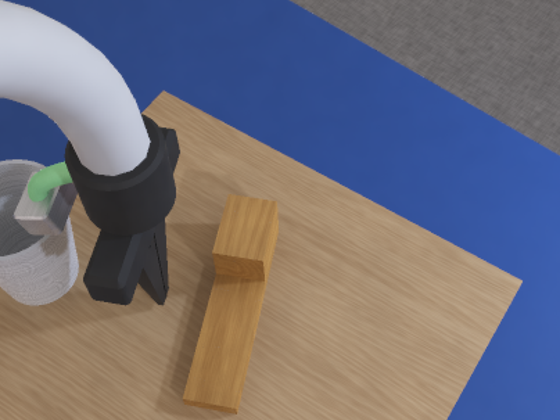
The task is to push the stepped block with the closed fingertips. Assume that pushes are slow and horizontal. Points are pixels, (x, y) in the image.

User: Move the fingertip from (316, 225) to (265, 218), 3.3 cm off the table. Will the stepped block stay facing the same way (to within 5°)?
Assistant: No.
